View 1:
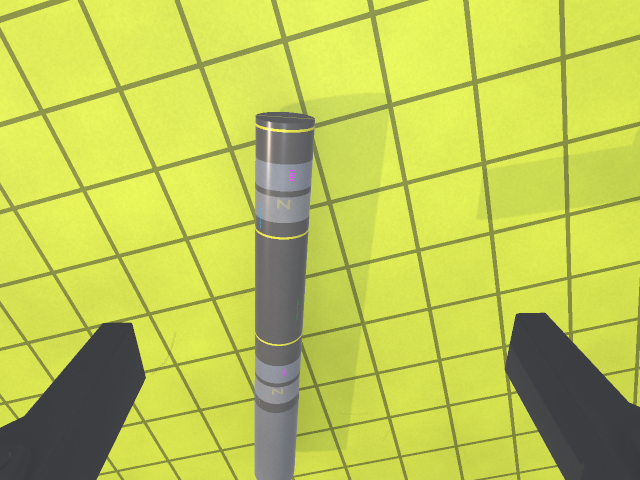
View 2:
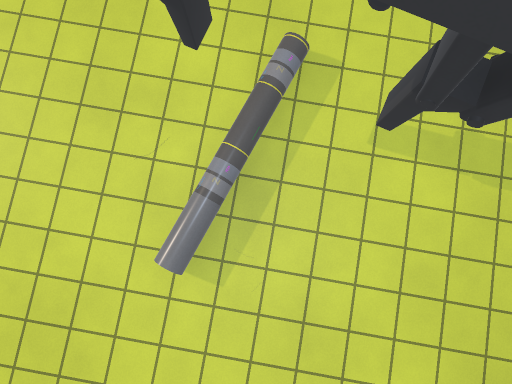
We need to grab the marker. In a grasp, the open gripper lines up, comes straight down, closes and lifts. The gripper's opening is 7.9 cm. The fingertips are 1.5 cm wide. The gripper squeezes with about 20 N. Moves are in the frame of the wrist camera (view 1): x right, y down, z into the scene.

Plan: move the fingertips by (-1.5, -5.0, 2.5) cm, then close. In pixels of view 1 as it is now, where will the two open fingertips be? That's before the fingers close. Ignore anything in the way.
(121, 143) and (415, 136)

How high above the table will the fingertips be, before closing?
1.1 cm

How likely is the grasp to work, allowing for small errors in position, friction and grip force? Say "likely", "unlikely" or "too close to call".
too close to call

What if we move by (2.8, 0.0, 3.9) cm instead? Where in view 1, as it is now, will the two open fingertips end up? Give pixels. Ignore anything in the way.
(284, 319) and (547, 313)

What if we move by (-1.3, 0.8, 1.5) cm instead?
(110, 370) and (429, 363)

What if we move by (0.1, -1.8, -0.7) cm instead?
(130, 269) and (529, 260)

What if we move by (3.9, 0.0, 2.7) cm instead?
(322, 326) and (610, 320)
